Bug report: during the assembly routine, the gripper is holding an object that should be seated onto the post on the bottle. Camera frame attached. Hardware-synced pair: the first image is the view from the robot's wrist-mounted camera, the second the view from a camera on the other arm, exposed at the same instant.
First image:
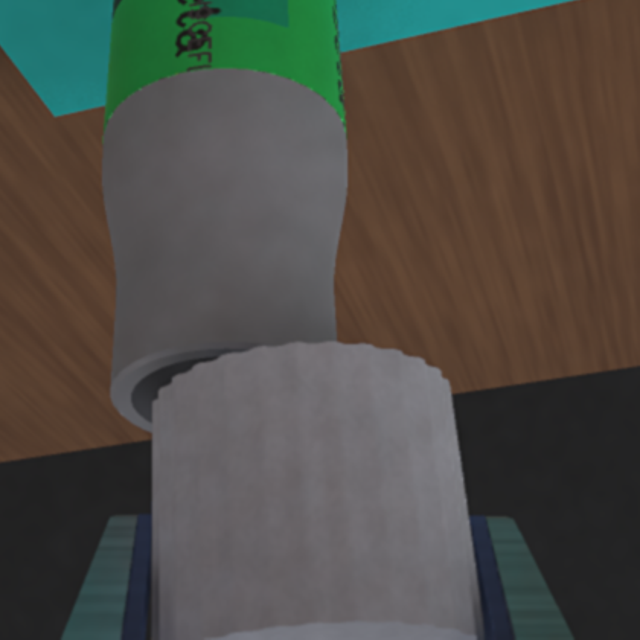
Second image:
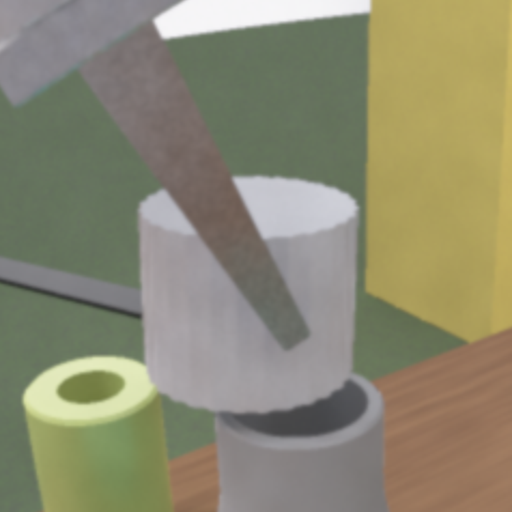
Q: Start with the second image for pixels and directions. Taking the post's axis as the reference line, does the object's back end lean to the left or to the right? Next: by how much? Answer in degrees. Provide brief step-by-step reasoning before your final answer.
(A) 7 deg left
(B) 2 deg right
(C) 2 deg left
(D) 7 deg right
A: Leading end at [249, 365]
20 mm back along its center line: [248, 243]
If it were straight, that would be at [243, 245]
The difference has a component of 4.8 px to the right
At about 6.69 px/mm, that's 4.8 / 6.69 = 0.7 mm
Its back end leans asin(0.7 / 20) = 2° that way, so its leading end points to the left
Answer: B
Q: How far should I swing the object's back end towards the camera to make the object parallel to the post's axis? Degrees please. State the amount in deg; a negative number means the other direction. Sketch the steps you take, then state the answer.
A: If it were straight, the object would be seen about 63° from end-on
It's seen about 65° from end-on
Its back end leans 65 - 63 = 2° further from the camera, so its leading end points nearer to the camera
Answer: 2
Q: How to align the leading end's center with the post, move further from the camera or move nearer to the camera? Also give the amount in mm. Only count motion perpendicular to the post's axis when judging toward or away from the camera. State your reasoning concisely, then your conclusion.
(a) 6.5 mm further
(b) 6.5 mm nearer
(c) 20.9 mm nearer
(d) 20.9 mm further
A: The second image: leading end at [249, 365], post at [298, 401]
The first image: leading end at [301, 404], post at [225, 399]
Let g be the gap along the axis, d the offset away from the second image's camera, and s the offset to the right in the second image
s ≈ -7.5 mm
In the second image it looks 6.0 mm out along the axis: 0.87 g + 0.49 d + 0.01 s = 6.0
In the first image it looks 8.3 mm across the axis (right is positive): 0.97 d - 0.26 s = 8.3
Solving: g = 3.3 mm, d = 6.5 mm
Answer: b
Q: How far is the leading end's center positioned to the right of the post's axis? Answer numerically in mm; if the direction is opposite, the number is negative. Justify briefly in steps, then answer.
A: Leading end at [249, 365], post at [298, 401]
Gap along the axis ≈ 3.2 mm
Pushed straight on, it lands at [250, 383]
Its miss has a component of 47.7 px to the left
Scale that way ≈ 6.41 px/mm
Offset = 47.7 / 6.41 = 7.4 mm
Answer: -7.4
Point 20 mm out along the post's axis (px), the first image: [225, 579]
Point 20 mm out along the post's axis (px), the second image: [295, 280]
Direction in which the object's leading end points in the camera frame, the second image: [-0.06, 0.89, 0.46]
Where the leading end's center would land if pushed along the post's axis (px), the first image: [300, 377]
